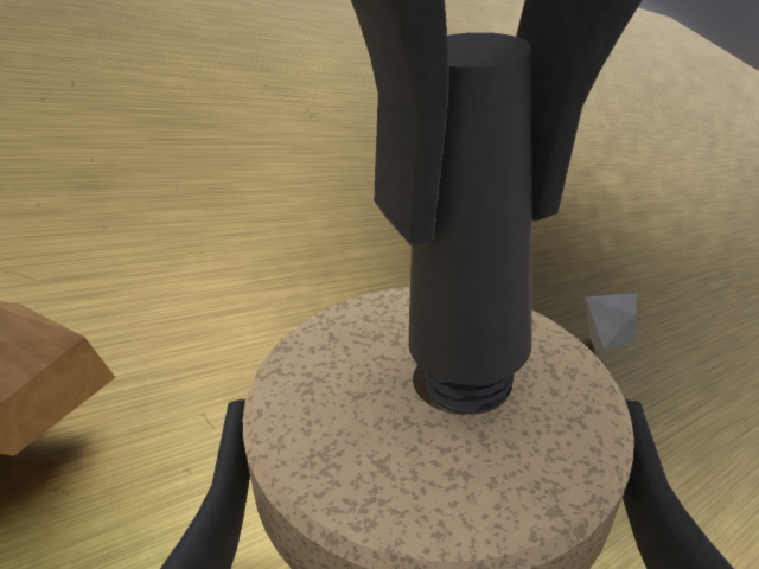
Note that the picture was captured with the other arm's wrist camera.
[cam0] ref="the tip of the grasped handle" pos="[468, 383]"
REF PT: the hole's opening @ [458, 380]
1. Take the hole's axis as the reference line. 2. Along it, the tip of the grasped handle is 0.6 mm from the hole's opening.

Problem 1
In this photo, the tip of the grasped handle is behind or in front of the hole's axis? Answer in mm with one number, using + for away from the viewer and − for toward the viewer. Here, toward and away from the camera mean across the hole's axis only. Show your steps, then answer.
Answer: Tip at [468, 383], hole at [458, 380]
Gap along the axis ≈ 0.6 mm
Pushed straight in, it lands at [468, 386]
Its miss has a component of 4.7 px toward the viewer
Scale that way ≈ 3.91 px/mm
Offset = 4.7 / 3.91 = 1.2 mm
Answer: -1.2
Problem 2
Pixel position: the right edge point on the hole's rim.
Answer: [504, 385]
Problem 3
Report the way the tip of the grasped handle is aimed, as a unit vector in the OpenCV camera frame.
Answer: [0.07, 0.80, 0.59]
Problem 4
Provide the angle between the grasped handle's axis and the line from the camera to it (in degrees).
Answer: 45
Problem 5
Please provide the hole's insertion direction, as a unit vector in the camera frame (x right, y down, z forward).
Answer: [0.00, 0.81, 0.59]
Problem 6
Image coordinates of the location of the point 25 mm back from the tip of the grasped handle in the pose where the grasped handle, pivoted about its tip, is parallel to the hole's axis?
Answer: [481, 269]
